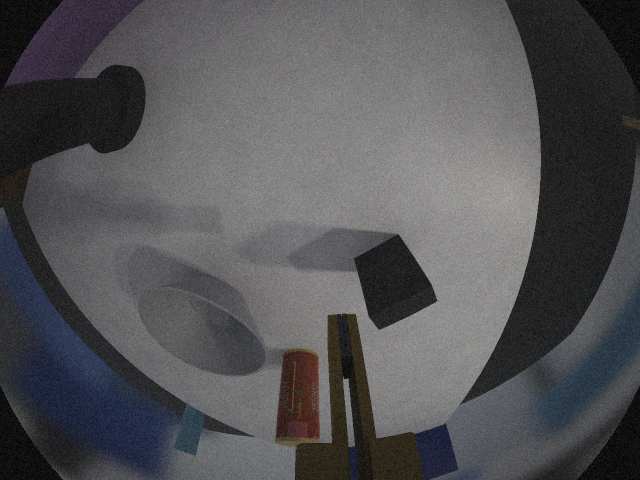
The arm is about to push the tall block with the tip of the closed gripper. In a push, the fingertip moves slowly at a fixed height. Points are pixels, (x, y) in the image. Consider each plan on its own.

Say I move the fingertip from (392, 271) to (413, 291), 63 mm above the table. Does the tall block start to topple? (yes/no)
yes

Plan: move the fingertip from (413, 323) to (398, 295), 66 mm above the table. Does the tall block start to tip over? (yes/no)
yes
